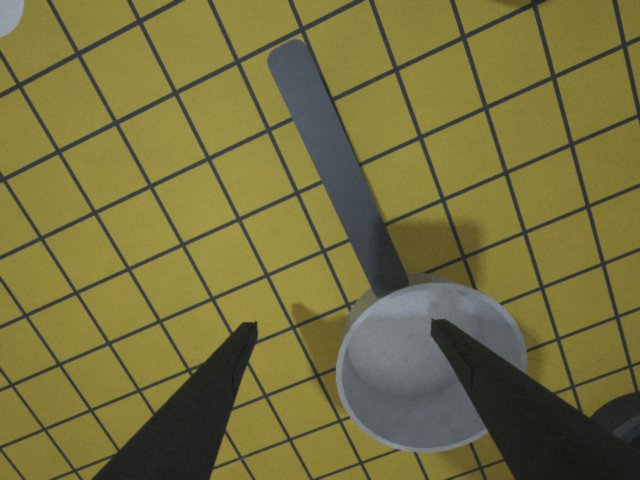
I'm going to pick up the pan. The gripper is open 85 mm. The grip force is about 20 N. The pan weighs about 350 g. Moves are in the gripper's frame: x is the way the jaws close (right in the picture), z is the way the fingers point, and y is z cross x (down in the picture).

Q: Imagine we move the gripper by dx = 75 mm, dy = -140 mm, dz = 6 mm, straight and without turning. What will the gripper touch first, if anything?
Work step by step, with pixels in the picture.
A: Path of the gripper's tip: (344, 327) to (523, 8)
Height above the table: 69 mm to 62 mm
Nothing is in the way.
Answer: Nothing
